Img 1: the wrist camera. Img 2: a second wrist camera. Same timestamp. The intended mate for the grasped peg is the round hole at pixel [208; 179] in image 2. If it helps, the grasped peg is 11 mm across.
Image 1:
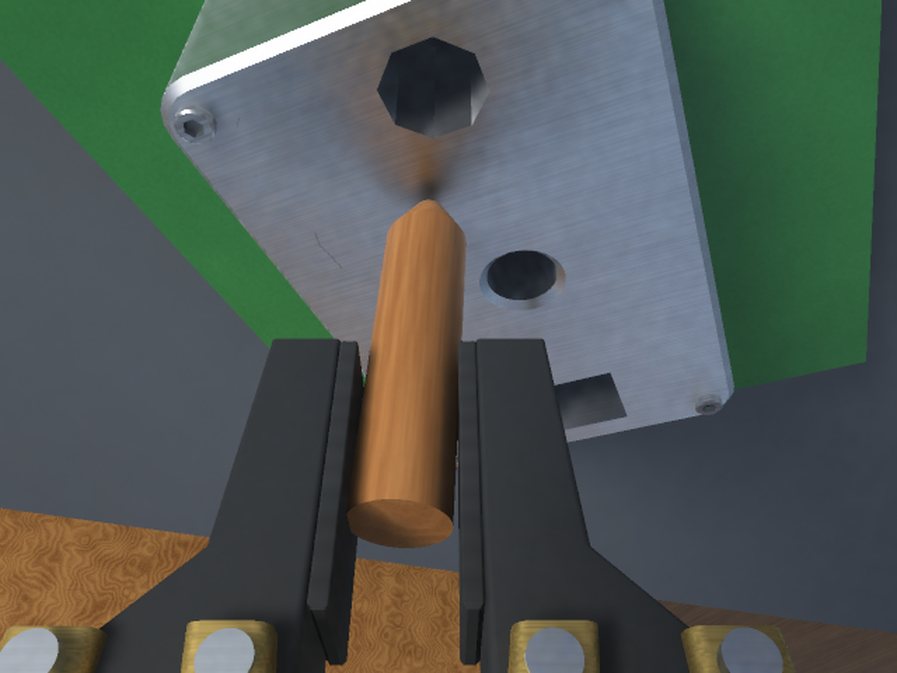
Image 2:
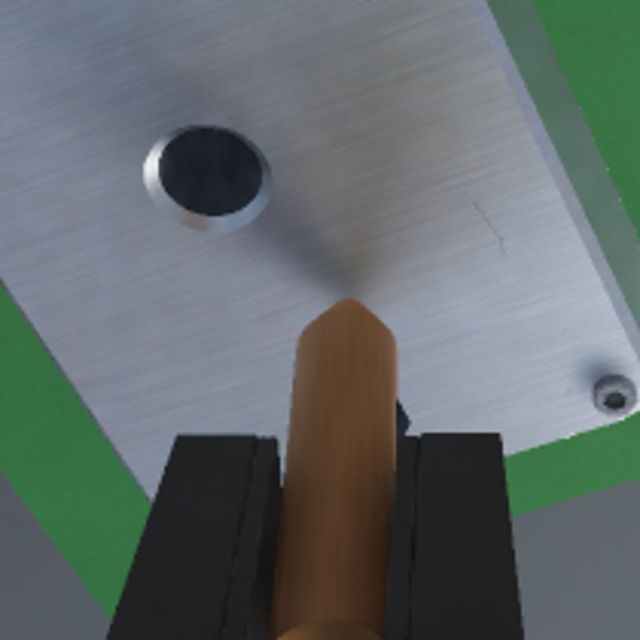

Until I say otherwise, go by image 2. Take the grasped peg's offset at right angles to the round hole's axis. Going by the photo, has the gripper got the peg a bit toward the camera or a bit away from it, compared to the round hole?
A bit away from the camera, 13 mm.
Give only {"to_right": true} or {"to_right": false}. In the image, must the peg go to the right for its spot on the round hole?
{"to_right": false}
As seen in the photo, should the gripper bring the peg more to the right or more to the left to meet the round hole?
It should bring it more to the left.
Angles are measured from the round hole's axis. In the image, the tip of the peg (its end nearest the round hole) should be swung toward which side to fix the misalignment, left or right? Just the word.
right
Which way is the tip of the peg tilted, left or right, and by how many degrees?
Left, 2.7 degrees
